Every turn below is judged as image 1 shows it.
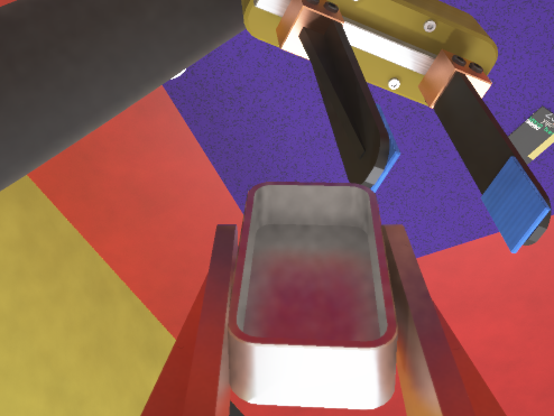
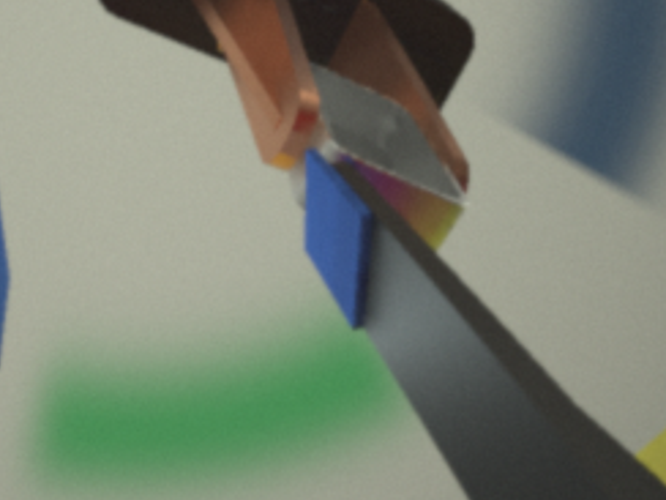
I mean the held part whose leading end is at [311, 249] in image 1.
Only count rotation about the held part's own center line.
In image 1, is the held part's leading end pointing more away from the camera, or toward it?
toward
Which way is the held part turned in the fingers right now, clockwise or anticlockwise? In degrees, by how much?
clockwise, 3°
